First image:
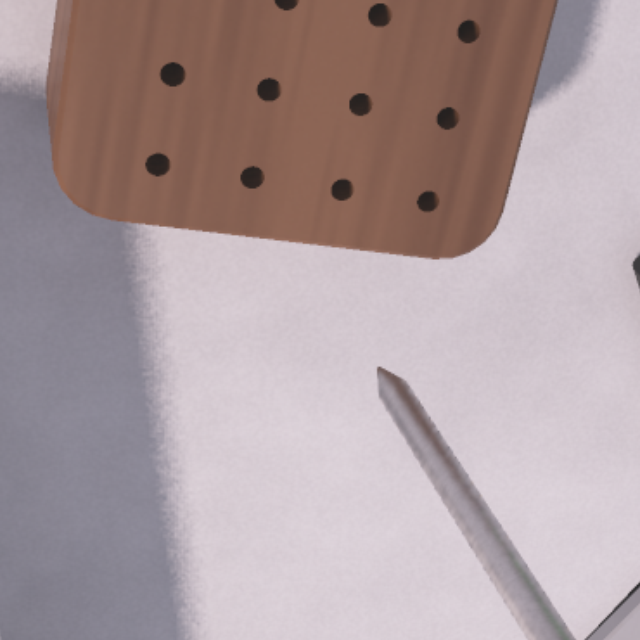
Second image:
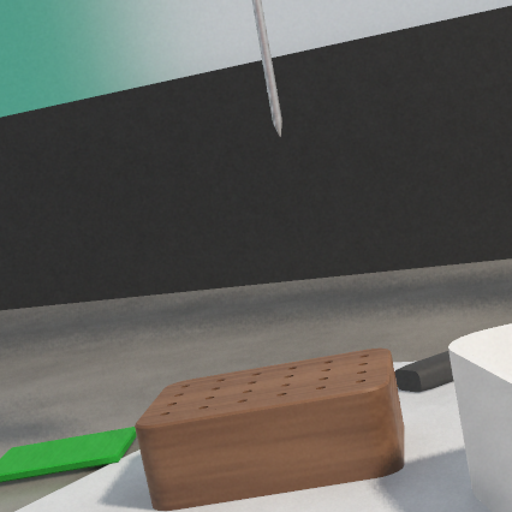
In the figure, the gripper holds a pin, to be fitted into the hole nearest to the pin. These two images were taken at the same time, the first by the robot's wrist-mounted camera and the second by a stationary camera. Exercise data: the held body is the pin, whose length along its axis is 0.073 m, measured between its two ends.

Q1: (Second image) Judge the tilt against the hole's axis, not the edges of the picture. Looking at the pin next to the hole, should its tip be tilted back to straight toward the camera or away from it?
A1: Its tip should be tilted back away from the camera.
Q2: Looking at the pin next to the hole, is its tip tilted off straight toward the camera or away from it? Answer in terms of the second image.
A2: Its tip is tilted off toward the camera.
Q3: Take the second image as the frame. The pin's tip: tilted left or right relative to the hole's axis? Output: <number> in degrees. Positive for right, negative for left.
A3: -1
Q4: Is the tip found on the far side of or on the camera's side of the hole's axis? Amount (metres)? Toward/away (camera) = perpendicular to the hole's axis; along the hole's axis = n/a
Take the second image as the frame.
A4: camera's side, 0.0017 m
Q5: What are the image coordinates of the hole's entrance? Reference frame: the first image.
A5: x=269, y=89
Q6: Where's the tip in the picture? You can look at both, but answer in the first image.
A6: x=379, y=368
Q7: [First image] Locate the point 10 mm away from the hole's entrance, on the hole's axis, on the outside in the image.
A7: x=281, y=114
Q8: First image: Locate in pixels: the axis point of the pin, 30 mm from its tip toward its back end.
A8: x=501, y=560
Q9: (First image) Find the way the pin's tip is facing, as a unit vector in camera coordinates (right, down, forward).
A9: [-0.41, -0.47, 0.78]
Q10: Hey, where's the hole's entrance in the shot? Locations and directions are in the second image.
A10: x=323, y=378
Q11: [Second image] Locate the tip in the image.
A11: x=280, y=136
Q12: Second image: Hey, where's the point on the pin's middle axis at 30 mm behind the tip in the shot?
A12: x=263, y=37
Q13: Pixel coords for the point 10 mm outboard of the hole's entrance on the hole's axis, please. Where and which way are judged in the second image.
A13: x=317, y=348
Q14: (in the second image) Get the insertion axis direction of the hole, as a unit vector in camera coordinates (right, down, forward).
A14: [0.18, 0.96, 0.20]
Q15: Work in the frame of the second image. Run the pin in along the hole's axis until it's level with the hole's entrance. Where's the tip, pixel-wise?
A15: x=326, y=379
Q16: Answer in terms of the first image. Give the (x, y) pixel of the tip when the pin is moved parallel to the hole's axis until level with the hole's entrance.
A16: x=255, y=95
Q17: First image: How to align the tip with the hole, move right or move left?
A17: right
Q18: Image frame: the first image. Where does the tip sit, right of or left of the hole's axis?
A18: left
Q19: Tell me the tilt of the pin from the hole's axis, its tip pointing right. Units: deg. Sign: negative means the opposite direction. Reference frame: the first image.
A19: -4
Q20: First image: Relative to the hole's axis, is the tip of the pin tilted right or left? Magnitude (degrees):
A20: left, 4°
